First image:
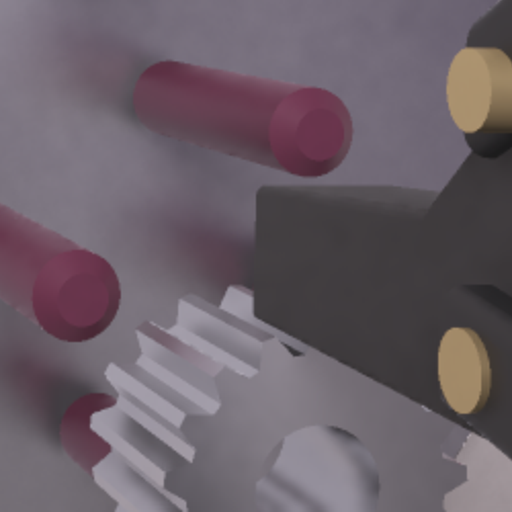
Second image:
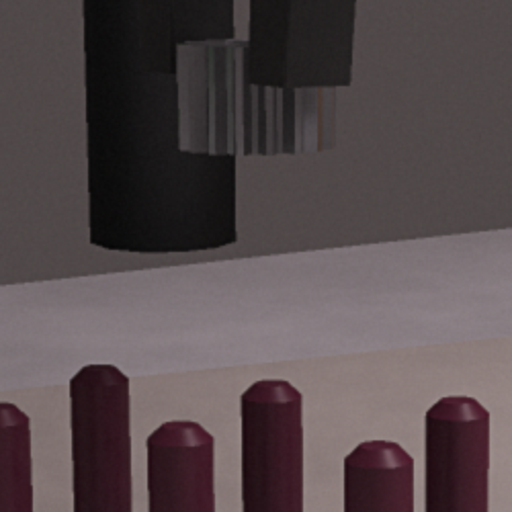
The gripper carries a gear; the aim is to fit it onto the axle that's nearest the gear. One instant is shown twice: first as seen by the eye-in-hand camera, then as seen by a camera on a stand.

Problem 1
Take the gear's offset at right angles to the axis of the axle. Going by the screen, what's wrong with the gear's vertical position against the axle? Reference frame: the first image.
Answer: It's low
